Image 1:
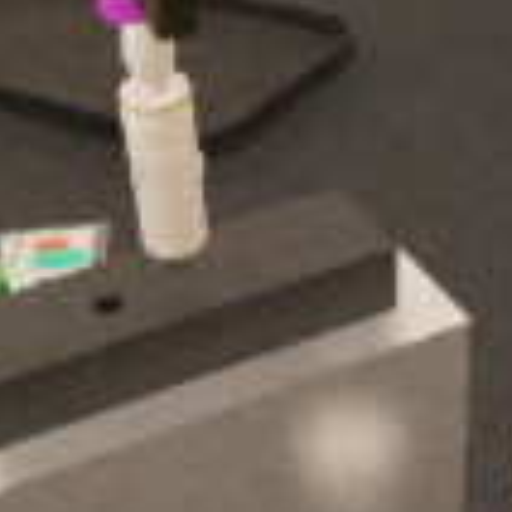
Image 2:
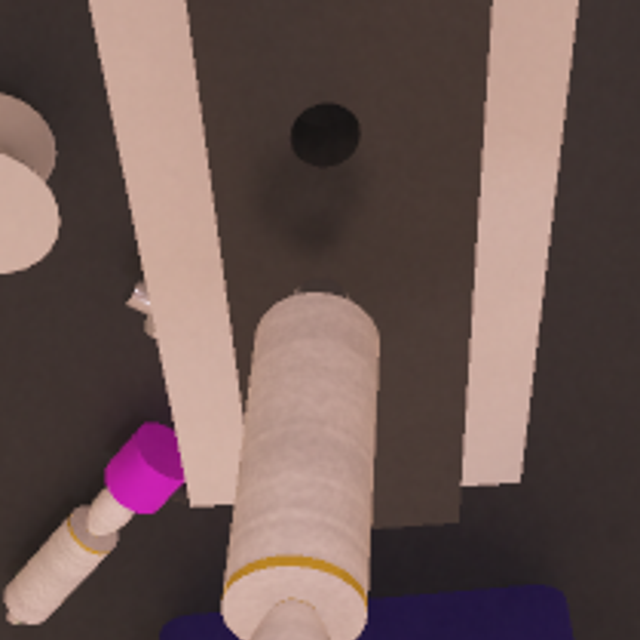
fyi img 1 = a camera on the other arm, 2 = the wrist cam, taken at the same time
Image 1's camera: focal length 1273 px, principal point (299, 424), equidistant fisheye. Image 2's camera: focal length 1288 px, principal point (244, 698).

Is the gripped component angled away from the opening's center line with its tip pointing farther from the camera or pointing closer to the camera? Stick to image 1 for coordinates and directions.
Farther

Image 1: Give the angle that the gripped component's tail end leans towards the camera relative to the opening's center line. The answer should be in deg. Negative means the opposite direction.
6
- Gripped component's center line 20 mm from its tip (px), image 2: (308, 442)

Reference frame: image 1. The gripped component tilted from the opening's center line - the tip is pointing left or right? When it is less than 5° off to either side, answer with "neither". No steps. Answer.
neither
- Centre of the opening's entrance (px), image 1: (108, 305)
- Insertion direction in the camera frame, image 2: [-0.01, -0.84, 0.54]
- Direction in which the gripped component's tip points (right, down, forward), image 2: [0.09, -0.83, 0.56]
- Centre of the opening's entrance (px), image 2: (325, 135)

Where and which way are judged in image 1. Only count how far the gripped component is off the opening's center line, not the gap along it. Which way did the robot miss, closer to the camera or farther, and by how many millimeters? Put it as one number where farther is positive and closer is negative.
+2.5 mm

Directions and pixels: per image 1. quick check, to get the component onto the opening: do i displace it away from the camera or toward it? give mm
toward the camera, 2.5 mm
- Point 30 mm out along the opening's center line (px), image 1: (84, 171)
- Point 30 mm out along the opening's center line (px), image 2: (342, 362)
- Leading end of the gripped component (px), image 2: (320, 300)
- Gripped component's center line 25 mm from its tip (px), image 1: (164, 158)
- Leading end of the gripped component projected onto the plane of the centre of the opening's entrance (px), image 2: (318, 266)
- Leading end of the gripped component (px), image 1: (179, 263)
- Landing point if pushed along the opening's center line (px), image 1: (182, 285)

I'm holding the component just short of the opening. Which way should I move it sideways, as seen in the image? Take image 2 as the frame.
Right.
